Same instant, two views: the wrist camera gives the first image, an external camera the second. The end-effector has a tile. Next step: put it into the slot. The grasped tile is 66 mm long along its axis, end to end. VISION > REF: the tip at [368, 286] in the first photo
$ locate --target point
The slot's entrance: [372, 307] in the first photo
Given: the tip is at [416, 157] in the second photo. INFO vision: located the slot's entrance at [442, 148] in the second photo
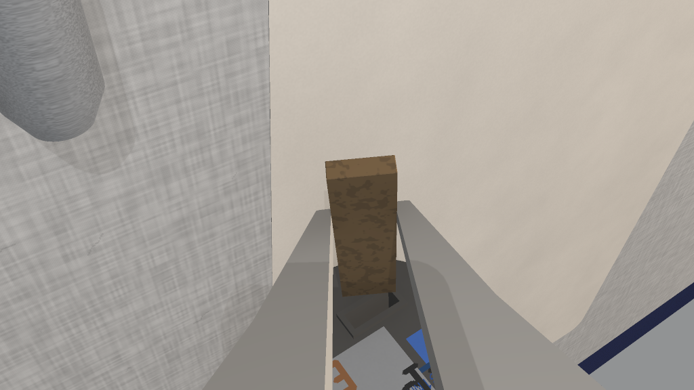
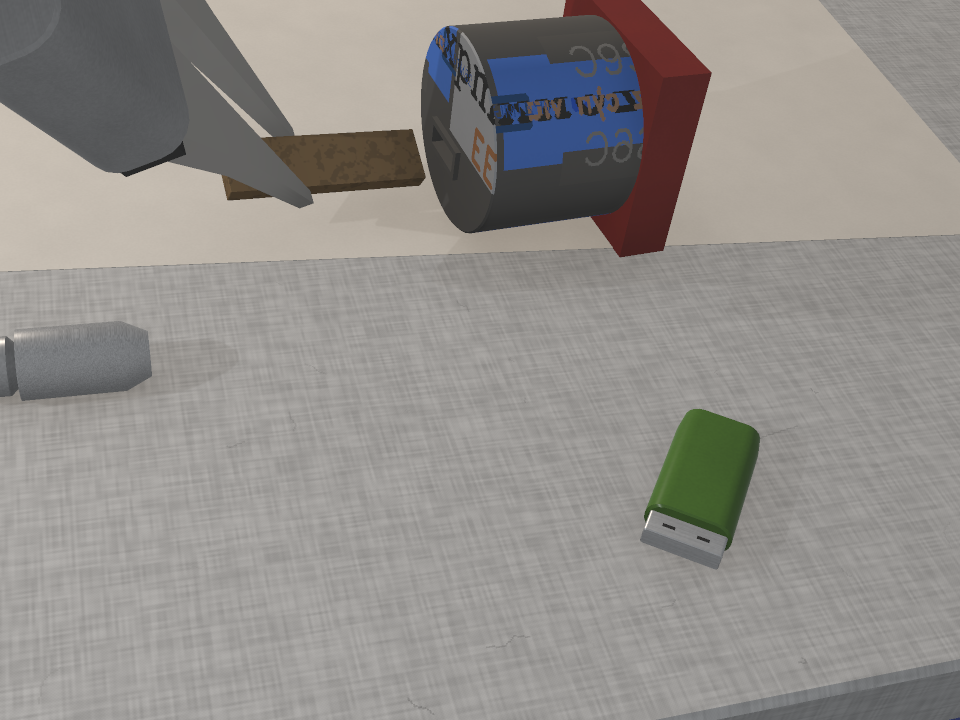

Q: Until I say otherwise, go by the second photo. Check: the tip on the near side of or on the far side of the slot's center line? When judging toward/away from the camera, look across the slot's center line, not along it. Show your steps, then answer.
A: The second photo: tip at [416, 157], slot at [442, 148]
The first photo: tip at [368, 286], slot at [372, 307]
Let g be the gap along the axis, d the offset away from the second photo's camera, and s the offset downward in the second photo
s ≈ 2.0 mm
In the second photo it looks 8.8 mm out along the axis: 0.94 g + 0.34 d = 8.8
In the first photo it looks 7.1 mm out along the axis: 0.52 g + 0.78 d + 0.33 s = 7.1
Solving: g = 8.4 mm, d = 2.7 mm
Answer: far side

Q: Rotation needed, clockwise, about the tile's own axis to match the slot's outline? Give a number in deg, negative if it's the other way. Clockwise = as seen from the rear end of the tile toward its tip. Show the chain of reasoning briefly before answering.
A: Across its tip, its midline runs from [409, 133] to [423, 181]
Matched to the slot, that would run from [406, 142] to [426, 172]
So it's rolled about 30° clockwise
Answer: -30

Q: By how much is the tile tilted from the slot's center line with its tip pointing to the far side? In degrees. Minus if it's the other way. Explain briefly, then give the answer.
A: If it were straight, the tile would be seen about 71° from end-on
It's seen about 66° from end-on
Its rear end leans 71 - 66 = 5° to the near side, so its tip points to the far side
Answer: 5

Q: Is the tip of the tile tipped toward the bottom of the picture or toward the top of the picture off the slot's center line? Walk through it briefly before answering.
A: Tip at [416, 157]
30 mm back along its center line: [331, 163]
If it were straight, that would be at [329, 167]
The difference has a component of 4.1 px toward the top of the picture
At about 3.15 px/mm, that's 4.1 / 3.15 = 1.3 mm
Its rear end leans asin(1.3 / 30) = 2° that way, so its tip points toward the bottom of the picture
Answer: down
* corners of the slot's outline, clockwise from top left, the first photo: [344, 314], [388, 287], [399, 301], [354, 328]
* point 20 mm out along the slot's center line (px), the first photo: [370, 274]
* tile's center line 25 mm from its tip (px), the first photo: [365, 248]
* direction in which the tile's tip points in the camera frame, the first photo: [0.06, 0.58, 0.81]
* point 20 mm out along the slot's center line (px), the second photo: [384, 154]
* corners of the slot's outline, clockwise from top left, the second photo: [433, 124], [453, 155], [450, 172], [431, 141]
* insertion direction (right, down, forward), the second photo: [0.92, -0.17, 0.34]
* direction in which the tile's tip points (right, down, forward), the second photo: [0.89, -0.13, 0.44]
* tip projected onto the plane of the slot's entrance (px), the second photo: [440, 154]
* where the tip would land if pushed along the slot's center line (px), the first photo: [369, 300]

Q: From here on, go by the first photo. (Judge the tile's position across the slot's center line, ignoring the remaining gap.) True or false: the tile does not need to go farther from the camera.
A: True

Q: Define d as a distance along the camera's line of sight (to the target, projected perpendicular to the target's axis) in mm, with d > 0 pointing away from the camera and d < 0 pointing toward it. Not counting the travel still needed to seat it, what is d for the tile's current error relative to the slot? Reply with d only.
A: 3.2
